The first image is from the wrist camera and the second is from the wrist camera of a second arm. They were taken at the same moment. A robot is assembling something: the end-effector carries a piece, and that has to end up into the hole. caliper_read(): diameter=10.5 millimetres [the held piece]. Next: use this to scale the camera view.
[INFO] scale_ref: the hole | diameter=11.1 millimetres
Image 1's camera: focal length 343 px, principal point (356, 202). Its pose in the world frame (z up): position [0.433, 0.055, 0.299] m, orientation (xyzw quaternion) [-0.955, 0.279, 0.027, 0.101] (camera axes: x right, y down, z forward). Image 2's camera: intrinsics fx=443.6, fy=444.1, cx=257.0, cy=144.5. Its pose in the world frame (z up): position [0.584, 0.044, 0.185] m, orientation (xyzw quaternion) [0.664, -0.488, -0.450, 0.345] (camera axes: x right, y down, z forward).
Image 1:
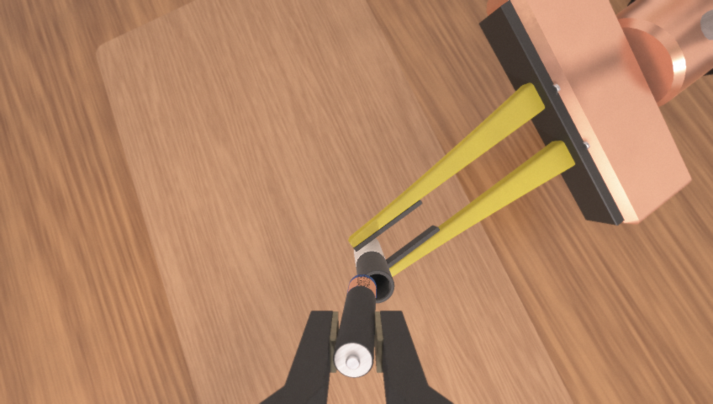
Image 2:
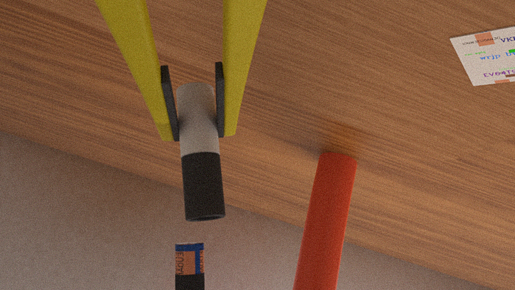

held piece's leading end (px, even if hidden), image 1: (362, 286)
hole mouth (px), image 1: (376, 287)
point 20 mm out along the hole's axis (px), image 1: (382, 311)
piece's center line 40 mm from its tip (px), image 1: (354, 350)
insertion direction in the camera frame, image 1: [-0.05, -0.18, 0.98]
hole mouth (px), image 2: (205, 218)
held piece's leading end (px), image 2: (189, 242)
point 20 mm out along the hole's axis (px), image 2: (210, 275)
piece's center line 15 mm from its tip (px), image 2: (189, 285)
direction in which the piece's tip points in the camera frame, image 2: [-0.04, -0.98, 0.18]
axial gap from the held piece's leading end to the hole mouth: 7.7 mm
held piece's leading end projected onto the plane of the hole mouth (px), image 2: (187, 221)
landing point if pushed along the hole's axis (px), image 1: (361, 278)

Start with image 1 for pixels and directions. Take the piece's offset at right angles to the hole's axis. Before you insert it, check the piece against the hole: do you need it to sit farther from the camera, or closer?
Farther

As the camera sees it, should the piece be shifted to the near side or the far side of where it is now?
the far side

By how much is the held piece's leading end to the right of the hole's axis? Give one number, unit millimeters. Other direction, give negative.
-5.4

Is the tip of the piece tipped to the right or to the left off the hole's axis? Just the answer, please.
right

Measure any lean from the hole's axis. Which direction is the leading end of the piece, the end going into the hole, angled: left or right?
right

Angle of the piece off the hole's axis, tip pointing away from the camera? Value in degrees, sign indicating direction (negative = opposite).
+1

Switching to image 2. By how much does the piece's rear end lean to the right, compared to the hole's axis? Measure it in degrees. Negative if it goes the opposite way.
-4

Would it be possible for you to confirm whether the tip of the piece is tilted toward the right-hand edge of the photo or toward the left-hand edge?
It is tilted toward the right-hand edge.
